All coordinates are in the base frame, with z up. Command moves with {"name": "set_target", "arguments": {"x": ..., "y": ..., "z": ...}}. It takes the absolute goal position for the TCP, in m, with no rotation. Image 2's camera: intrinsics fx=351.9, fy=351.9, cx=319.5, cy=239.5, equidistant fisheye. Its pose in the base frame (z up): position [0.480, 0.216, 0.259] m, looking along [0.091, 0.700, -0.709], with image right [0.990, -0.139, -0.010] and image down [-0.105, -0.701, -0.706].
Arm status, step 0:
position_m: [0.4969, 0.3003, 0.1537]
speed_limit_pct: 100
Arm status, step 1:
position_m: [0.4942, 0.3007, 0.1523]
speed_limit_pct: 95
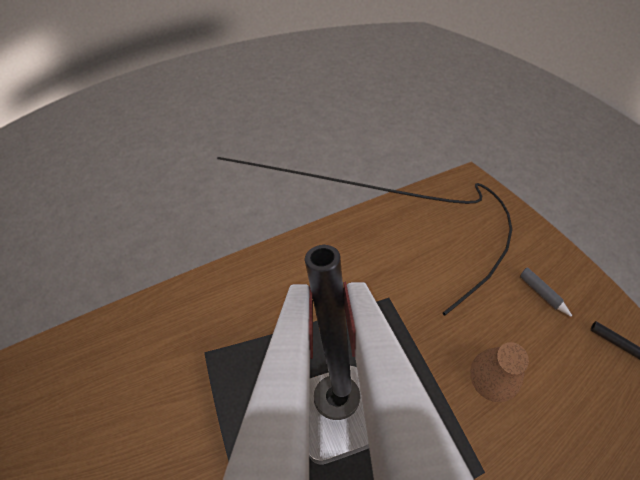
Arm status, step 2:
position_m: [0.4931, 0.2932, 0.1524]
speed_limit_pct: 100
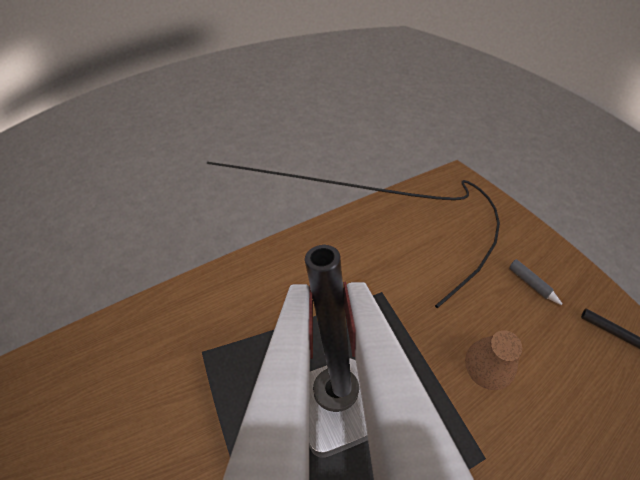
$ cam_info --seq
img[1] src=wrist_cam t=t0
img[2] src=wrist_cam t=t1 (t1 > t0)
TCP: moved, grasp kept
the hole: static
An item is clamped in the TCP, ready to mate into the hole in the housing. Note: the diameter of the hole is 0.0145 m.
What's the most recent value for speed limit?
100%

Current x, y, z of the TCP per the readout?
[0.4931, 0.2932, 0.1524]

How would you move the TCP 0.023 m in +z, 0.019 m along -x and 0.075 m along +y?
{"name": "set_target", "arguments": {"x": 0.4741, "y": 0.3682, "z": 0.1754}}

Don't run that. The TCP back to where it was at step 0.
{"name": "set_target", "arguments": {"x": 0.4969, "y": 0.3003, "z": 0.1537}}
